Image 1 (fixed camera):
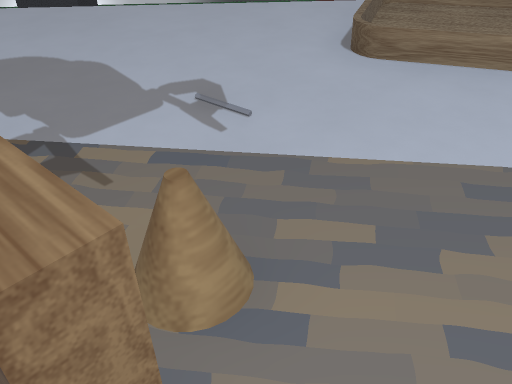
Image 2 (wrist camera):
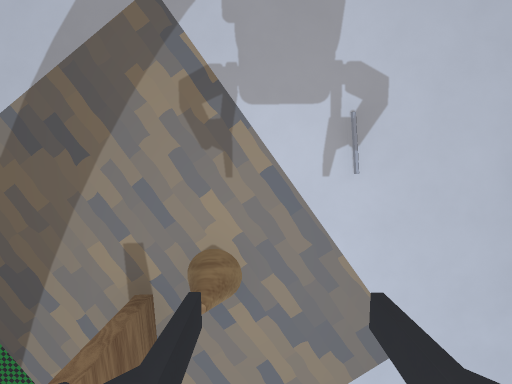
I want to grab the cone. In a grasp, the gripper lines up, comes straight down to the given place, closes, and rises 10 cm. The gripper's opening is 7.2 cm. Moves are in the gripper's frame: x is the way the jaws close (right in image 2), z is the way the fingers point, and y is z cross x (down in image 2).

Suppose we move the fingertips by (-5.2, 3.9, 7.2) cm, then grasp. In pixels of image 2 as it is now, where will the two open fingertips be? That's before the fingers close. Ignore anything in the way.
(158, 301) and (254, 302)

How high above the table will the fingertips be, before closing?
4.3 cm

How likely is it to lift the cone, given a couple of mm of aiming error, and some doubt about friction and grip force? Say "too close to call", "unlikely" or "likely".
likely

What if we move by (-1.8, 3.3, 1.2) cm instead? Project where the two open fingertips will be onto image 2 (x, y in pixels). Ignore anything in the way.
(173, 358) and (318, 359)

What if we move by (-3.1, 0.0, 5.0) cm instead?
(172, 263) and (285, 263)

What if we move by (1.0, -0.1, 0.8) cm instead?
(227, 298) and (384, 298)
